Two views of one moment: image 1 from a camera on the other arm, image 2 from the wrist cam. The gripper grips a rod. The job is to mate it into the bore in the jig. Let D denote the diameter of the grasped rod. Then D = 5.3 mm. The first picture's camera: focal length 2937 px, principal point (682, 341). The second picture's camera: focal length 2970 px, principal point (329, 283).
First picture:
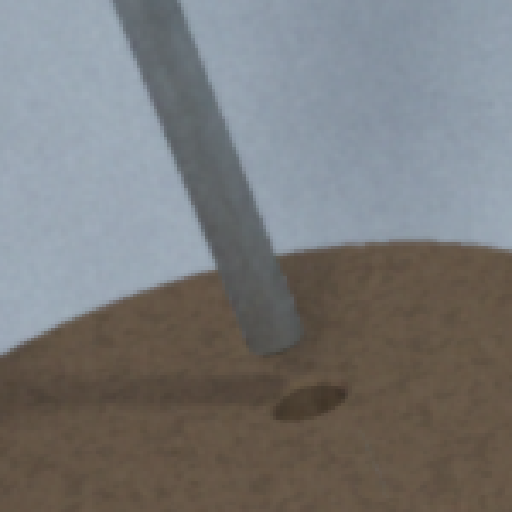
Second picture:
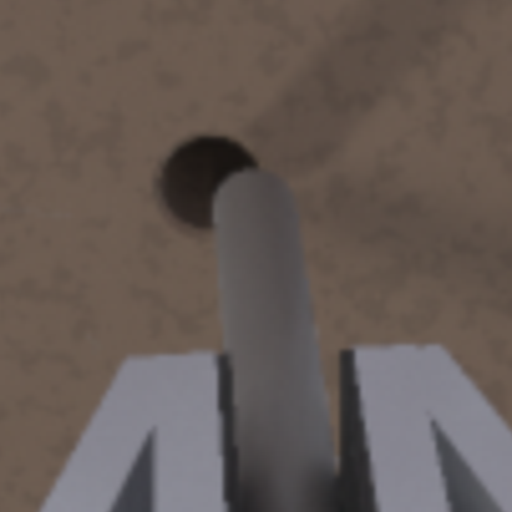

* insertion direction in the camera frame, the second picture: [-0.06, -0.41, 0.91]
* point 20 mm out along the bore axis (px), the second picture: (219, 317)
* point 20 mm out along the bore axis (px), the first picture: (249, 203)
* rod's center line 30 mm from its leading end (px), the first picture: (163, 48)
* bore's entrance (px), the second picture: (211, 186)
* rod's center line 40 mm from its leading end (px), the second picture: (284, 463)
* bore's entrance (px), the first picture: (308, 398)
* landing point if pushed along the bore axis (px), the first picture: (292, 390)
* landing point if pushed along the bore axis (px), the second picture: (251, 175)
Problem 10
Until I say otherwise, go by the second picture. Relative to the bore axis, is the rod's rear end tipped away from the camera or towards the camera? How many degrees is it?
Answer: towards, 4°
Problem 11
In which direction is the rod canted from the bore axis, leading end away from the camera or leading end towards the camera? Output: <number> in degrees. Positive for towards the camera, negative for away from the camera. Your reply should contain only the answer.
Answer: -4
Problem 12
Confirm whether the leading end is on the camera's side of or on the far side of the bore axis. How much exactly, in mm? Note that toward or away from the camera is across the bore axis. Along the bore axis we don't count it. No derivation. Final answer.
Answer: camera's side, 0.6 mm
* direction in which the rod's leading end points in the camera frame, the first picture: [0.26, 0.83, 0.49]
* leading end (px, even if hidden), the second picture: (254, 206)
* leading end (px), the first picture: (277, 342)
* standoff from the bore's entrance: 5.0 mm
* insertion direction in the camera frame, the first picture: [0.20, 0.86, 0.47]
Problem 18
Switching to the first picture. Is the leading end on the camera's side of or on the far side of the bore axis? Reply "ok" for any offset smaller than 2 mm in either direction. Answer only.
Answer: far side
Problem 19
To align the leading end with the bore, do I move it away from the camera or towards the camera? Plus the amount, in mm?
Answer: towards, 2.4 mm
